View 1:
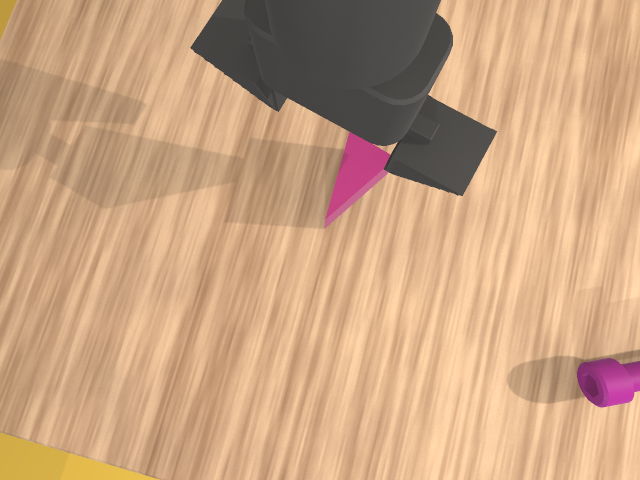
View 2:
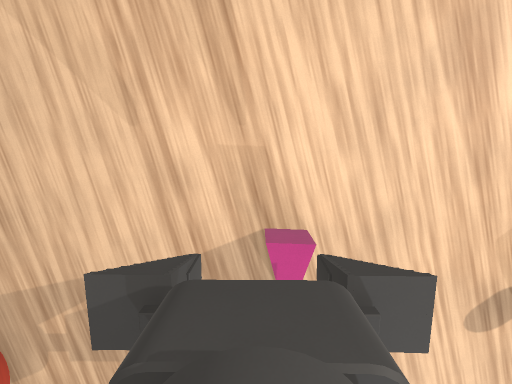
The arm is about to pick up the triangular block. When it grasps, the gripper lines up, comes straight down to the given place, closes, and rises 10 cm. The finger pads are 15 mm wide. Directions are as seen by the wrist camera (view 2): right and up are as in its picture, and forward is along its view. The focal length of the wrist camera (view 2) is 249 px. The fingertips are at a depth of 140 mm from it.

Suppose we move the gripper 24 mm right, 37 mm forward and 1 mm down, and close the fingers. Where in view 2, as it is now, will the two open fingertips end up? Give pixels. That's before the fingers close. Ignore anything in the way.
[246, 251] and [337, 252]

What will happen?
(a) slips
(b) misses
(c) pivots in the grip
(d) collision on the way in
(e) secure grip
e

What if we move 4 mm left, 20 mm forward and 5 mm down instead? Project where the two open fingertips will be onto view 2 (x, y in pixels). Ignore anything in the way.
[201, 264] and [302, 264]

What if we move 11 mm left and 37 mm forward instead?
[197, 250] and [288, 251]

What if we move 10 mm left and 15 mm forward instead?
[190, 258] and [294, 259]
